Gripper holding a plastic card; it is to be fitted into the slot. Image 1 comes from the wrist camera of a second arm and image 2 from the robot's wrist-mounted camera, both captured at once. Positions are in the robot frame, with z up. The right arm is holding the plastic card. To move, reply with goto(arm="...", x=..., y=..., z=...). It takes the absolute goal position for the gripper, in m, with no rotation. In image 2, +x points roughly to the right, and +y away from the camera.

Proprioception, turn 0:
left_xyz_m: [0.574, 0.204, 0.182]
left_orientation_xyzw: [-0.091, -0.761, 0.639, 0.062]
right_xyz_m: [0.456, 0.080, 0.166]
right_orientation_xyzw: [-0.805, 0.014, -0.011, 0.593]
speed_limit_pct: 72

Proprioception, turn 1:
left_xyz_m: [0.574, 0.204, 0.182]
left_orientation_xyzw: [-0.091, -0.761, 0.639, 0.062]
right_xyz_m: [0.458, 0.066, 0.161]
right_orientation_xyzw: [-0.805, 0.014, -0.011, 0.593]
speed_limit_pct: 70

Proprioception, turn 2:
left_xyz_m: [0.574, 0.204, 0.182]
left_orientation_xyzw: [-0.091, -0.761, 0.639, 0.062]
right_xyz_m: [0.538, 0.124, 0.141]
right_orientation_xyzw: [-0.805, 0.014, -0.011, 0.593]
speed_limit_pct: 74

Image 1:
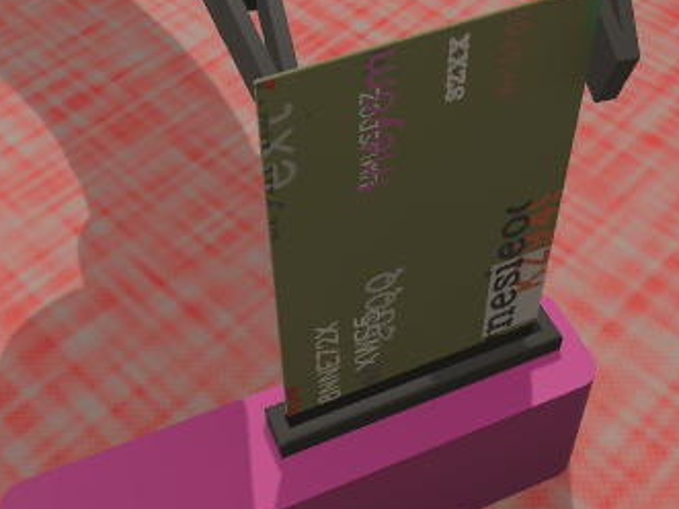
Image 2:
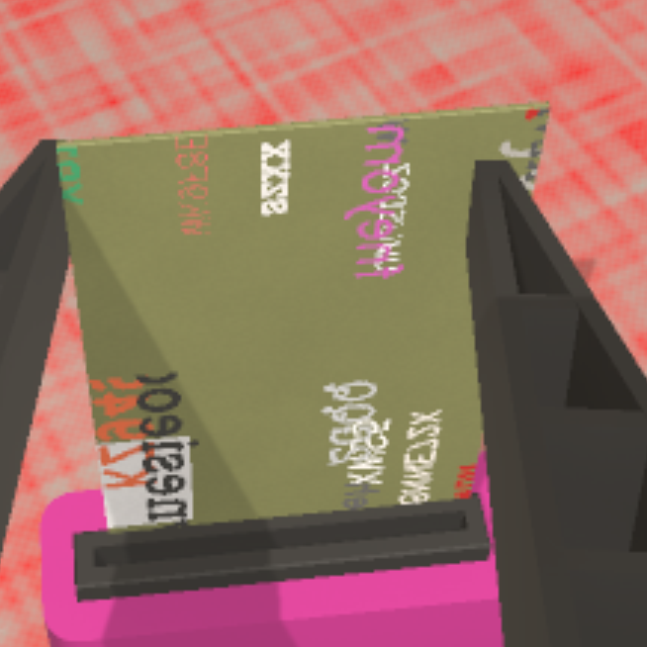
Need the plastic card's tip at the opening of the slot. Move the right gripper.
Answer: goto(arm="right", x=0.537, y=0.122, z=0.136)
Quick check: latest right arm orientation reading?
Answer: [-0.805, 0.014, -0.011, 0.593]
